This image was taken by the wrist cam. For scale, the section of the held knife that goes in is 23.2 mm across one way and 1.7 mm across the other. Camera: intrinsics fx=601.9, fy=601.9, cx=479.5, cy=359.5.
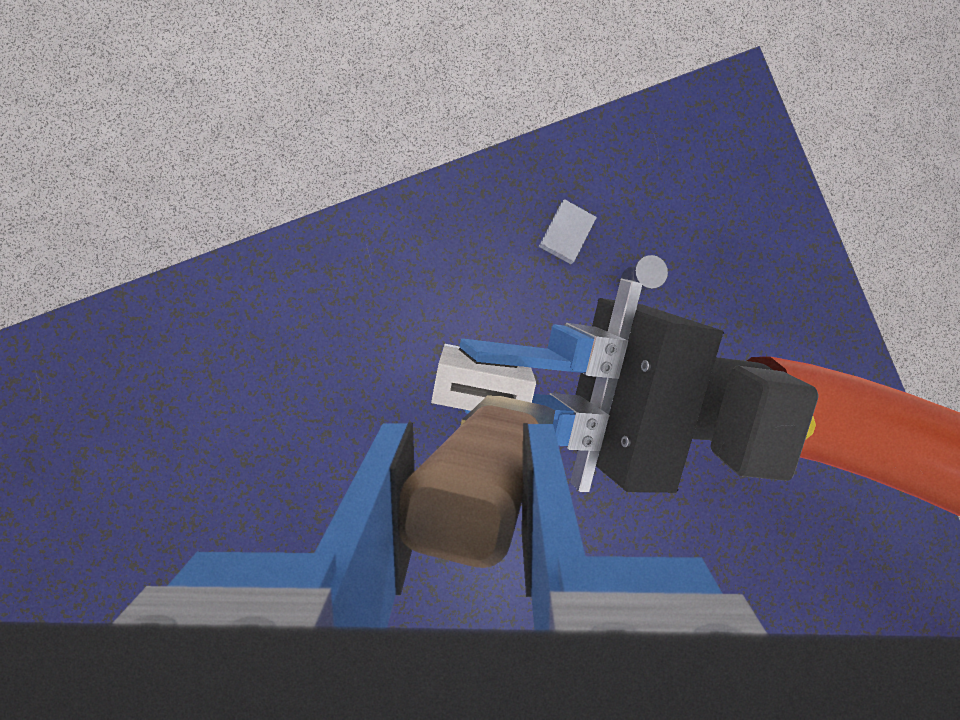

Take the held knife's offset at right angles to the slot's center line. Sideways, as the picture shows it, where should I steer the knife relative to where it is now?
Further left
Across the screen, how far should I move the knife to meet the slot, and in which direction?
13.6 mm to the left
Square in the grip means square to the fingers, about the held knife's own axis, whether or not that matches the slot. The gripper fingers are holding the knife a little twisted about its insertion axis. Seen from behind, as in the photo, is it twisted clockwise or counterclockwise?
Clockwise
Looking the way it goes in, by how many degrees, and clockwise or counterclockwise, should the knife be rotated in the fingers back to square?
It should be rotated 11° counterclockwise back to square.
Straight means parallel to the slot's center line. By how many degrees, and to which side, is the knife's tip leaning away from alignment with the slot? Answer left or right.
7 degrees, right
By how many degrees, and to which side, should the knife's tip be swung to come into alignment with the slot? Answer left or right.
7 degrees, left
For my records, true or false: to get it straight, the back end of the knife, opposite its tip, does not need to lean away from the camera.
False
